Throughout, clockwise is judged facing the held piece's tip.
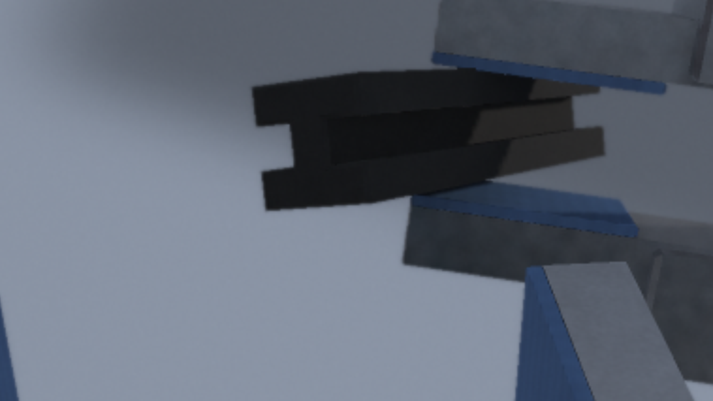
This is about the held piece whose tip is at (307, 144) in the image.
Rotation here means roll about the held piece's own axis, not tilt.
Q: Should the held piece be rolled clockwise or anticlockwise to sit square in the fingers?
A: Clockwise

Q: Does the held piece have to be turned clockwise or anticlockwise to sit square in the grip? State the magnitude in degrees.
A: Clockwise, 15.8 degrees
